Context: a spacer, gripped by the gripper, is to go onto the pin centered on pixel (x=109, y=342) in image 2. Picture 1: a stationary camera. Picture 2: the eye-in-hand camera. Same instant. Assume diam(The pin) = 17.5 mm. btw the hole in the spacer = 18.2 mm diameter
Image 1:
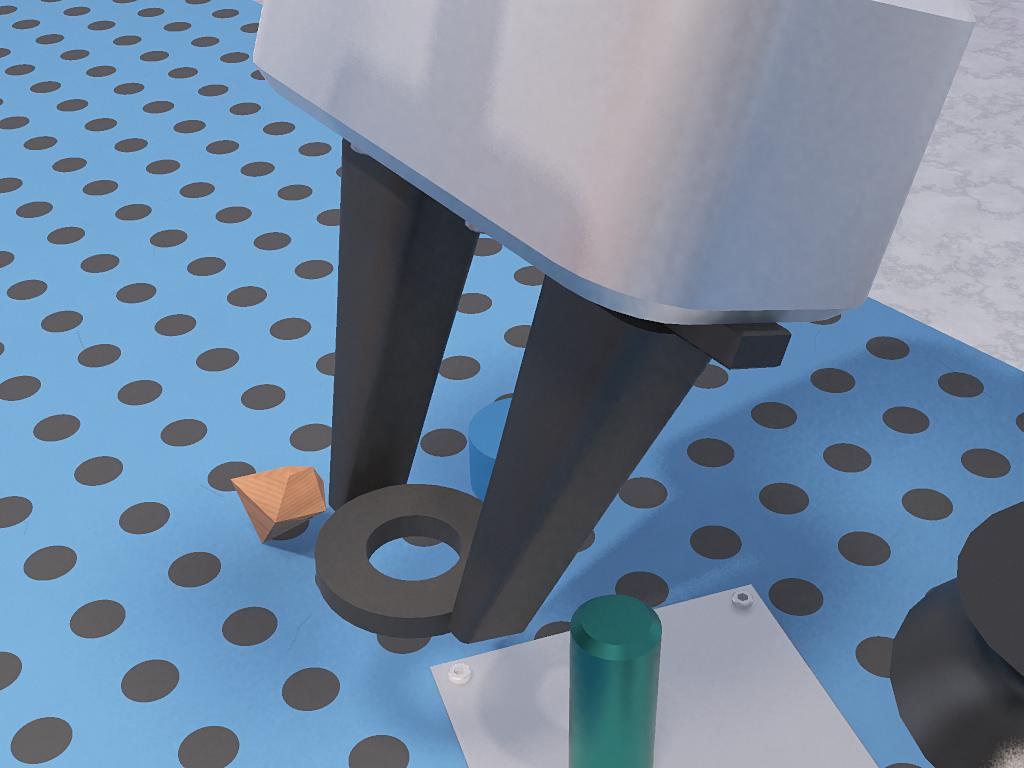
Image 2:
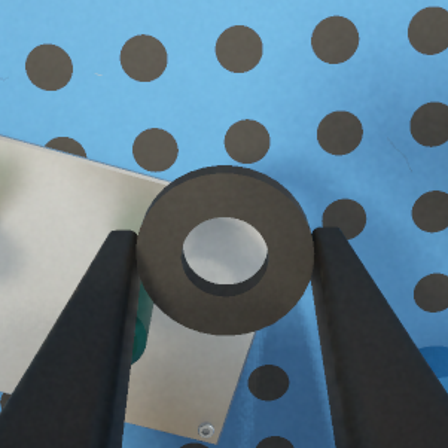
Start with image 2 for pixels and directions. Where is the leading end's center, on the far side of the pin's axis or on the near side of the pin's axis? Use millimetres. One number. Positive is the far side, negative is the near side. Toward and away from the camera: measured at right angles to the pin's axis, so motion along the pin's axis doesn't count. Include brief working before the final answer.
Image 2: leading end at x=225, y=246, pin at x=109, y=342
Image 1: leading end at x=414, y=568, pin at x=616, y=619
Let g be the gap along the axis, d the offset away from image 2's camera, and s the offset to the right in image 2
s ≈ 22.4 mm
In image 2 it looks -25.2 mm out along the axis: 0.52 g + 0.85 d - 0.1 s = -25.2
In image 1 it looks -38.6 mm across the axis (right is positive): 0.86 d - 0.51 s = -38.6
Solving: g = 7.5 mm, d = -31.6 mm
Answer: -31.6

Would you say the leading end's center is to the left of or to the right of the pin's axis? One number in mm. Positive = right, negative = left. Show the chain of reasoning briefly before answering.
Leading end at x=225, y=246, pin at x=109, y=342
Gap along the axis ≈ 7.5 mm
Pushed straight on, it lands at x=225, y=233
Its miss has a component of 97.6 px right
Scale that way ≈ 4.35 px/mm
Offset = 97.6 / 4.35 = 22.4 mm
Answer: +22.4

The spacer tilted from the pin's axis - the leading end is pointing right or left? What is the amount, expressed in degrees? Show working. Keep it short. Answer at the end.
Leading end at x=225, y=246
10 mm back along its center line: x=224, y=267
If it were straight, that would be at x=225, y=266
The difference has a component of 1.3 px left
At about 4.94 px/mm, that's 1.3 / 4.94 = 0.3 mm
Its back end leans asin(0.3 / 10) = 2° that way, so its leading end points right
Answer: 2 degrees right

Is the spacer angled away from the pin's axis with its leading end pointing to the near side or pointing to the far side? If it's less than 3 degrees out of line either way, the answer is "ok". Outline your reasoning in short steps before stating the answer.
If it were straight, the spacer would be seen about 23° from end-on
It's seen about 25° from end-on
Its back end leans 25 - 23 = 2° to the far side, so its leading end points to the near side
Answer: ok
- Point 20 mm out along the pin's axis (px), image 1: x=619, y=539
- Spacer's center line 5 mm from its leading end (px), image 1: x=414, y=548
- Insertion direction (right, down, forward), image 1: [0.01, 0.82, 0.58]
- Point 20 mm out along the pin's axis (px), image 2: x=95, y=392
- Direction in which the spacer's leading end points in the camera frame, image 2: [0.03, -0.31, 0.95]
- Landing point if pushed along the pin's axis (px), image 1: x=416, y=596
